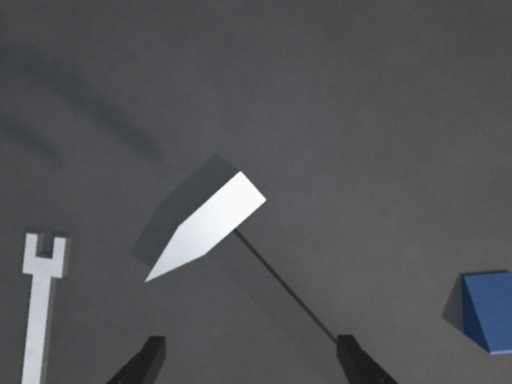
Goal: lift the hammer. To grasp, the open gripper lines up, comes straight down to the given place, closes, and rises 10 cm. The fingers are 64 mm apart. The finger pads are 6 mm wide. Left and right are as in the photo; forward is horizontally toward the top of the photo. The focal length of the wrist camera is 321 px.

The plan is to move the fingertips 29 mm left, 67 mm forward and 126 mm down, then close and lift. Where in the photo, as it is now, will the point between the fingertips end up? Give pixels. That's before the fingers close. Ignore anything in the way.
(212, 169)

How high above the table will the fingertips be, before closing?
12 mm

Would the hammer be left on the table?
Yes.
